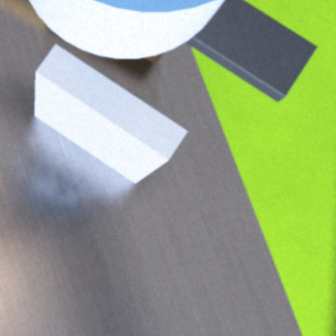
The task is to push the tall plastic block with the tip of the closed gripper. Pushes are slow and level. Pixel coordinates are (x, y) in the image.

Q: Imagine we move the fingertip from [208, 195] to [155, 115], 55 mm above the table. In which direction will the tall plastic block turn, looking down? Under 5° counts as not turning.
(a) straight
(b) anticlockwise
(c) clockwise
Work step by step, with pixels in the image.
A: In the image, it goes mostly up.
The center of mass is at [100, 122]. Projected to the push's height, it's at [105, 111].
The push's line passes right of the center of mass.
Pushing up, right of the center of mass, turns it counterclockwise.
Answer: b
